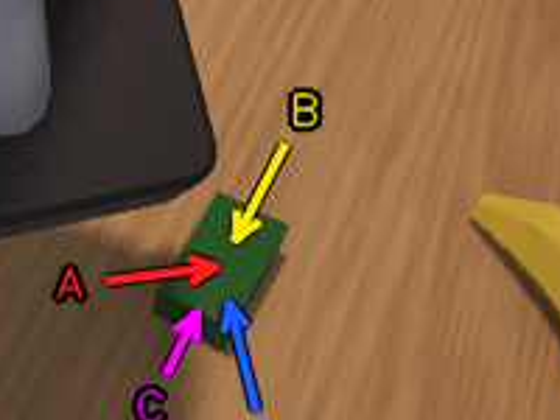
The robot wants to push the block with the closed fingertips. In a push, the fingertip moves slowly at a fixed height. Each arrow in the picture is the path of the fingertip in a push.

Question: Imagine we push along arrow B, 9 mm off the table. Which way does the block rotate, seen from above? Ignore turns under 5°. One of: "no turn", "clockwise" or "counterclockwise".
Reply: no turn

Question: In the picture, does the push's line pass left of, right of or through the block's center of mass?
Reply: Through it

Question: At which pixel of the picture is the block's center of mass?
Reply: (220, 269)

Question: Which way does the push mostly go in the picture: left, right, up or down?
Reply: down

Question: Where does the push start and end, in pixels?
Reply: From (284, 146) to (236, 238)
